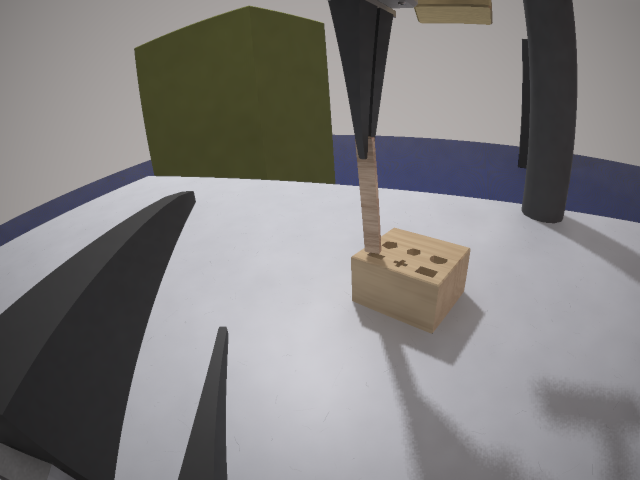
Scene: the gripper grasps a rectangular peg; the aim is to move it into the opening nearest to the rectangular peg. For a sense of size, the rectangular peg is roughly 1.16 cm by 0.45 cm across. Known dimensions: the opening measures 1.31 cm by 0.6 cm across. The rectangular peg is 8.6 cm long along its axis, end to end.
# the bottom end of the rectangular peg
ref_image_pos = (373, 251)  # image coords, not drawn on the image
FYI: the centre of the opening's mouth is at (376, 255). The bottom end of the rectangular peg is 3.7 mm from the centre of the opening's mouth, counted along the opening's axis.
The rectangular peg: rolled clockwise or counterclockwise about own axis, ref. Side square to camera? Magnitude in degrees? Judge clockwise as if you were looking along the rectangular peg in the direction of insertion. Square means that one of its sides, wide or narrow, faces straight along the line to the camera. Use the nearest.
Hard to tell from this view: somewhere between 46 degrees clockwise and 16 degrees clockwise. A closer look or another angle would help.
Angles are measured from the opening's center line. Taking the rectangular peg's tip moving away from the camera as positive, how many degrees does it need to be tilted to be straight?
-5°
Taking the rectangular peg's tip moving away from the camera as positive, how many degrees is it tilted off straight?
5°
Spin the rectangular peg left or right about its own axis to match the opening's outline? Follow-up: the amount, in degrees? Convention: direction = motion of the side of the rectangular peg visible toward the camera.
Hard to tell from this view: probably between 32 degrees left and 1 degree left. A closer look or another angle would help.
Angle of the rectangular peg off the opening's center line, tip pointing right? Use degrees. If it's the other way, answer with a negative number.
+3
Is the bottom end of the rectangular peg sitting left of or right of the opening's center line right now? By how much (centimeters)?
0.22 cm left
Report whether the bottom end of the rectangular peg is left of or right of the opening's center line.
Left
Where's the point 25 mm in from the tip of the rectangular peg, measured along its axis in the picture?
(371, 222)
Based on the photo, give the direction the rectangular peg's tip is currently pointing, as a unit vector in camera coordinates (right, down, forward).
[0.13, 0.85, 0.50]
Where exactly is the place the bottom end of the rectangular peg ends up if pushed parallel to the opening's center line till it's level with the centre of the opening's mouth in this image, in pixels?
(373, 256)
